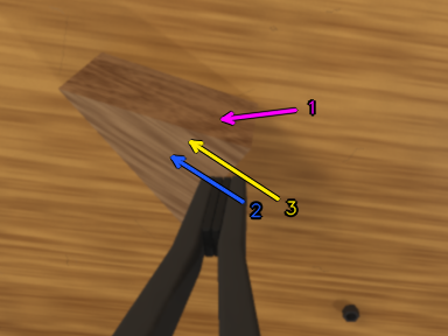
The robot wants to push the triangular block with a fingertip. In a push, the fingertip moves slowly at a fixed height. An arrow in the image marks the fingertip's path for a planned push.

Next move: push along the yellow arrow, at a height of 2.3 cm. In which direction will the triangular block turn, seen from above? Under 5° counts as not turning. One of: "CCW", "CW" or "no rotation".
no rotation
